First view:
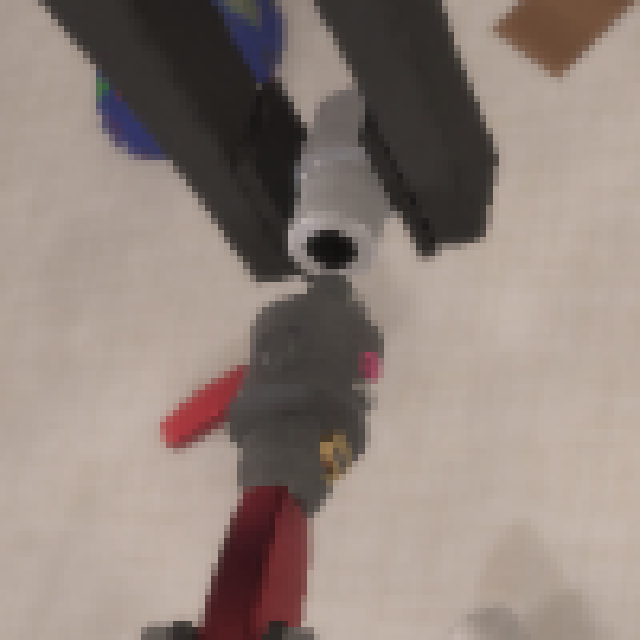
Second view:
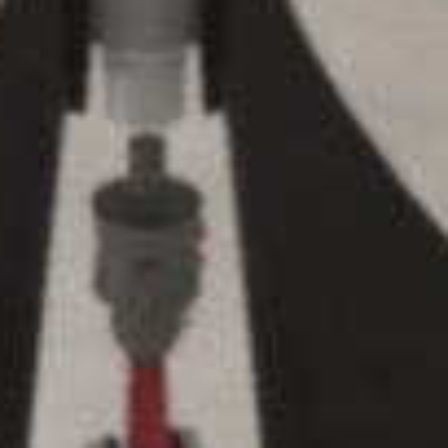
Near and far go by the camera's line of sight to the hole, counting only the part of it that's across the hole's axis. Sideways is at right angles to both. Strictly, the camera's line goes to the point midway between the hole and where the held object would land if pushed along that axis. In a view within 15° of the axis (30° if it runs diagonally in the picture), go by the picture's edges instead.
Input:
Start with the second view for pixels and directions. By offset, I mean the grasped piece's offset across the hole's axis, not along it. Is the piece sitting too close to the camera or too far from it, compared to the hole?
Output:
Too far
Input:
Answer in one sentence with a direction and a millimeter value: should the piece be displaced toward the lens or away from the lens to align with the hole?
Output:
It should be displaced 1.7 mm toward the lens.
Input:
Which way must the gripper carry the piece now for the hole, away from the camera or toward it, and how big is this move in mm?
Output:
Toward the camera, 1.7 mm.
